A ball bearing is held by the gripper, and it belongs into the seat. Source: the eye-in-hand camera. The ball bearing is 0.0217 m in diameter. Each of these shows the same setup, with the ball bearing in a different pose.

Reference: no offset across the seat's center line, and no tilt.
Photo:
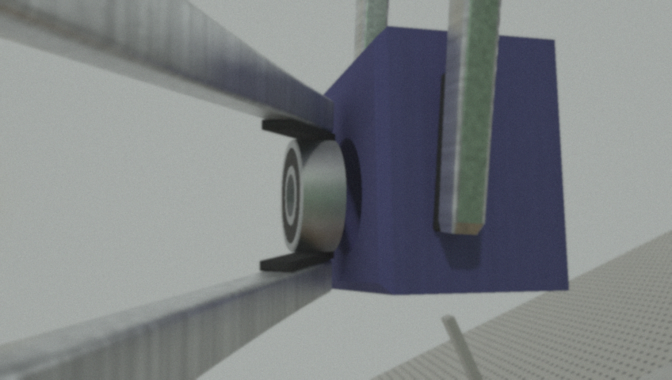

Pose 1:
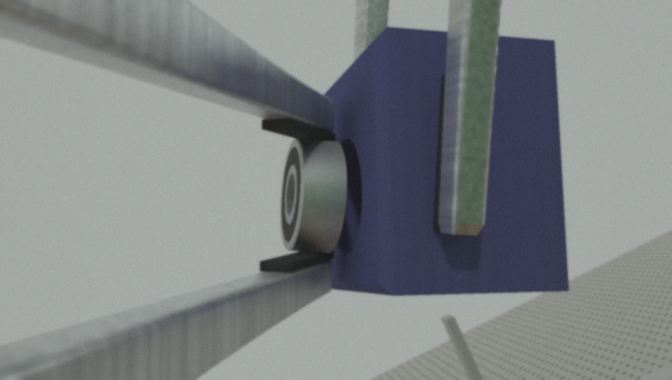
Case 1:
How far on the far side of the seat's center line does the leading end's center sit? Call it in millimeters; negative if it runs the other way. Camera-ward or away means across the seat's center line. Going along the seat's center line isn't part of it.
-0.1
